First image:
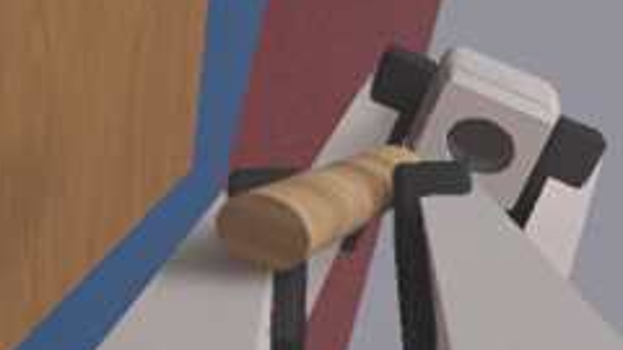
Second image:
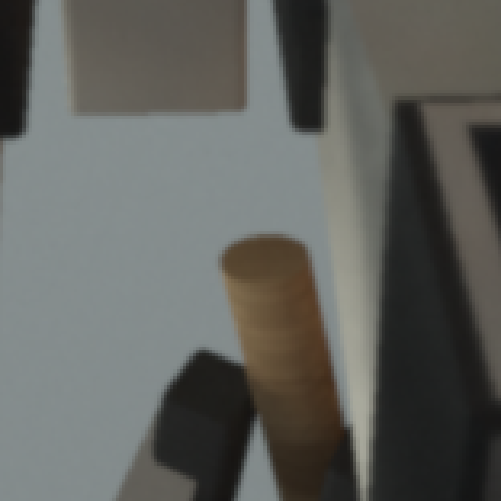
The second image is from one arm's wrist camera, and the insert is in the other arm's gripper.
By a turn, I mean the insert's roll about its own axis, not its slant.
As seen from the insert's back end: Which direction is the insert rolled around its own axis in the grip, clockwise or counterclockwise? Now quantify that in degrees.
Clockwise, 20 degrees
